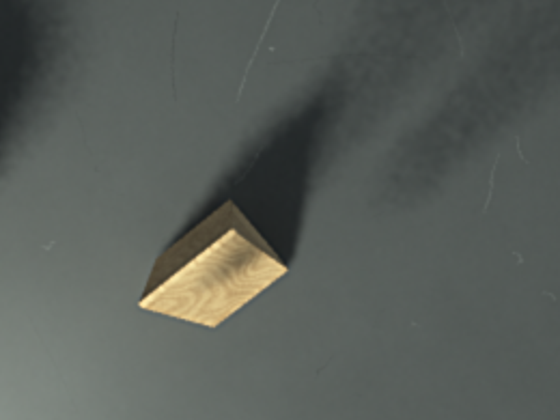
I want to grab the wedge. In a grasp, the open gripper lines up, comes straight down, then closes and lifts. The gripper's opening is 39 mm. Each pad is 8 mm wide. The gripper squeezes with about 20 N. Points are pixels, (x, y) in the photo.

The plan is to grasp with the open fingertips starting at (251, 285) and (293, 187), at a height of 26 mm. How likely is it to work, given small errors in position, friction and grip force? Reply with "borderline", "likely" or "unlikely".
unlikely
